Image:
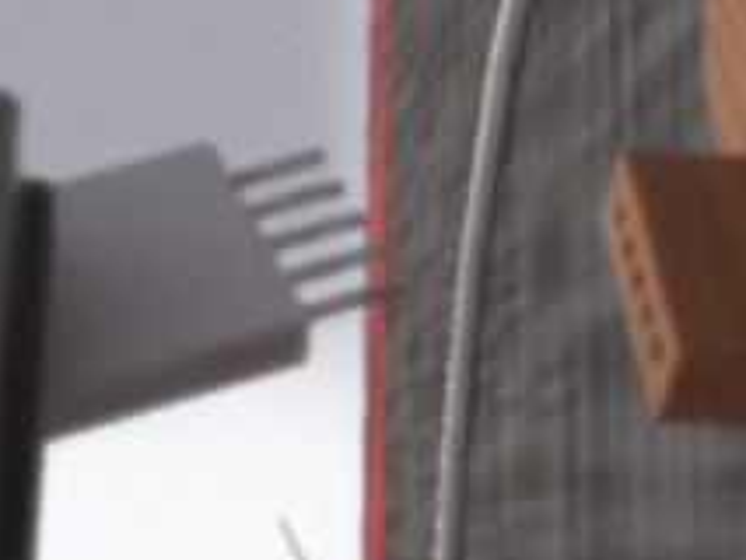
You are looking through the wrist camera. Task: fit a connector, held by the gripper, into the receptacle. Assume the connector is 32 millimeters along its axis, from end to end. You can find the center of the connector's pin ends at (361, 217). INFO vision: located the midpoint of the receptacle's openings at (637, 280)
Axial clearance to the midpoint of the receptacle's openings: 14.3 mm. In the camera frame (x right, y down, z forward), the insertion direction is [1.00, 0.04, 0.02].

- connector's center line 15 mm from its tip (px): (94, 296)
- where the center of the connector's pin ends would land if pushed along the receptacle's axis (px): (630, 227)
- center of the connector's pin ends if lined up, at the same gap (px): (364, 271)
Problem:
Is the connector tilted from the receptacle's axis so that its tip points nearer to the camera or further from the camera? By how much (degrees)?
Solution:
further, 12°
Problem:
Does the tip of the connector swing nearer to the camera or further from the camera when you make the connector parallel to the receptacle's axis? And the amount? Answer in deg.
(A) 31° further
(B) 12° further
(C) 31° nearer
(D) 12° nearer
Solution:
D
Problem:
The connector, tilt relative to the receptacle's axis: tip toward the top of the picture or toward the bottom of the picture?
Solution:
up
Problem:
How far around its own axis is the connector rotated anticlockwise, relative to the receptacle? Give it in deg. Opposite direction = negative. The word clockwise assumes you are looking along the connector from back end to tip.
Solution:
-4
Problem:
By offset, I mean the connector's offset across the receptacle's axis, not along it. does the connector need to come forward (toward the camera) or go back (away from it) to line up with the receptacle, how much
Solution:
forward, 2 mm
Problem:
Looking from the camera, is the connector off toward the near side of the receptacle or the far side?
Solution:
Far side
